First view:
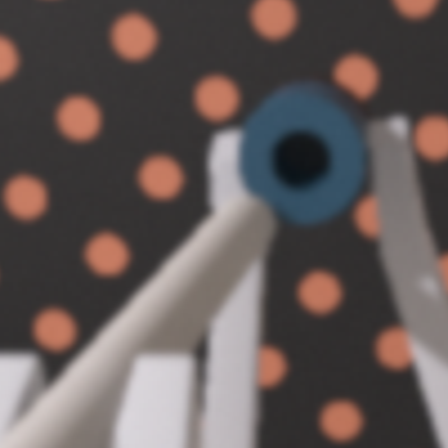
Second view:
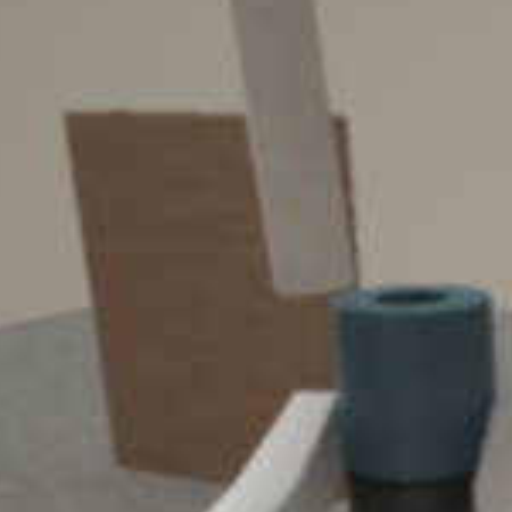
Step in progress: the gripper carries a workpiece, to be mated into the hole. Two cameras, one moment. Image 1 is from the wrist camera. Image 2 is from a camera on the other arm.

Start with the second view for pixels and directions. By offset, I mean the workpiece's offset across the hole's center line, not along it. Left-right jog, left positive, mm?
-12 mm
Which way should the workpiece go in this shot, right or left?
It should go right.
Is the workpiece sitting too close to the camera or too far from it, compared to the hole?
Too close
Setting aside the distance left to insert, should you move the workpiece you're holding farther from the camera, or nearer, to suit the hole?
Farther
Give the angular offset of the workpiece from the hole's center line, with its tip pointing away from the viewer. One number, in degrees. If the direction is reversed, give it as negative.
0.2
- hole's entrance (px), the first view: [301, 160]
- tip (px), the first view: [245, 224]
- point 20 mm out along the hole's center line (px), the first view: [290, 179]
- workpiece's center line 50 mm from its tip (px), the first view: [185, 299]
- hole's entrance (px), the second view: [412, 297]
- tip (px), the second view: [316, 286]
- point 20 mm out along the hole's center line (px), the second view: [401, 148]
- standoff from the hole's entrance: 3 mm
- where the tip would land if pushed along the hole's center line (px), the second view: [318, 311]
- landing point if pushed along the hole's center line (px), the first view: [248, 221]
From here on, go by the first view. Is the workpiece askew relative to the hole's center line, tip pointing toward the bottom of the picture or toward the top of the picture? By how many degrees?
up, 1.3°
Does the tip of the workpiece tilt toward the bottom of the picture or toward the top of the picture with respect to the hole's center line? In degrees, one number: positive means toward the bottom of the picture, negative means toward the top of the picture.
-1.3
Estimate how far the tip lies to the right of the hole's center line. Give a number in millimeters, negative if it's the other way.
-9
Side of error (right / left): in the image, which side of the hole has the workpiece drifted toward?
Left
